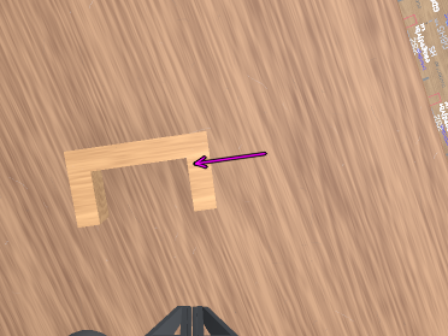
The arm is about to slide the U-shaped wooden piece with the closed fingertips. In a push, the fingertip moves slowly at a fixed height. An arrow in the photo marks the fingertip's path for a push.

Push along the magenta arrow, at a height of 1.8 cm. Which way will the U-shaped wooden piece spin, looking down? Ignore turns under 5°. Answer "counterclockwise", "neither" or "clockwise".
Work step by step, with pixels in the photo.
The push goes from (265, 153) to (195, 163).
In the photo, it goes mostly left.
The center of mass is at (142, 168).
The push's line passes through the center of mass.
Pushing left, through the center of mass, slides it with almost no turn.
Answer: neither
